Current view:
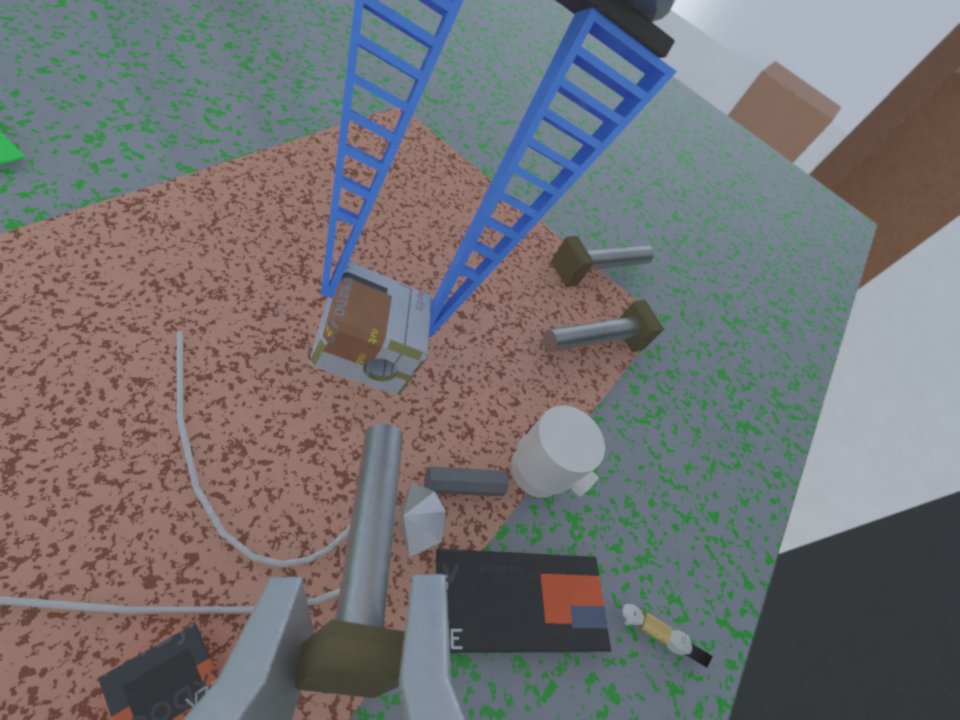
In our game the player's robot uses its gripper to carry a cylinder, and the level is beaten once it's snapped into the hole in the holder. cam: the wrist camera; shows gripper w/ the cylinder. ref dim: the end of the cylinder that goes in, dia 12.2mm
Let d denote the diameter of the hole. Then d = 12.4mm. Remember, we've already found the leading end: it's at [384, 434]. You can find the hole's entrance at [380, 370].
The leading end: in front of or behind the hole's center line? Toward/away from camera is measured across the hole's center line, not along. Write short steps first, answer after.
Leading end at [384, 434], hole at [380, 370]
Gap along the axis ≈ 28.2 mm
Pushed straight in, it lands at [392, 369]
Its miss has a component of 2.3 px toward the viewer
Scale that way ≈ 1.86 px/mm
Offset = 2.3 / 1.86 = 1.2 mm
So: In front
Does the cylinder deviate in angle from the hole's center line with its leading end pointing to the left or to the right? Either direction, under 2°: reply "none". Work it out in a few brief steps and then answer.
Leading end at [384, 434]
50 mm back along its center line: [362, 595]
If it were straight, that would be at [362, 595]
The difference has a component of 0.0 px to the left
At about 3.96 px/mm, that's 0.0 / 3.96 = 0.0 mm
Its back end leans asin(0.0 / 50) = 0° that way
So: none
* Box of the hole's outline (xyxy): [362, 358, 397, 381]
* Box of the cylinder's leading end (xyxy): [364, 423, 403, 445]
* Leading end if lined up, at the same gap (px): [370, 435]
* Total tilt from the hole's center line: 0°
